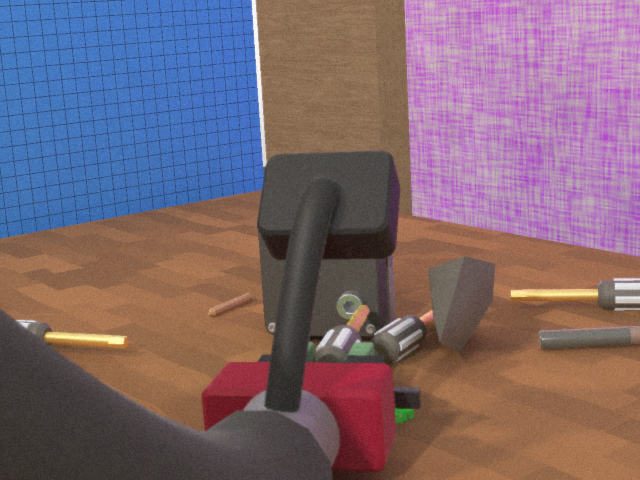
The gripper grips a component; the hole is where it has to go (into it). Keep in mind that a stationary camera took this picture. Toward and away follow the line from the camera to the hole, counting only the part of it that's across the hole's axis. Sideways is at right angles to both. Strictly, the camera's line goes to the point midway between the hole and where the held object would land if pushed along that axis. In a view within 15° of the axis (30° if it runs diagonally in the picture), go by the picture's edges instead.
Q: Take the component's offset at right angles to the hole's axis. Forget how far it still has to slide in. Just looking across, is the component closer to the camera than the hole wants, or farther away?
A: closer
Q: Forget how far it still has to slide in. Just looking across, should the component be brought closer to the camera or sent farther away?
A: farther away
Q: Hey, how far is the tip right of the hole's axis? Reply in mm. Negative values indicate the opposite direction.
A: 7.7
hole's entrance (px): [349, 307]
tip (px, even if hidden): [363, 310]
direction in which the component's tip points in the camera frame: [0.22, -0.22, 0.95]
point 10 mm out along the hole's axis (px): [346, 312]
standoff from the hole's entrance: 6.8 mm
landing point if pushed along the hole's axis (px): [365, 306]
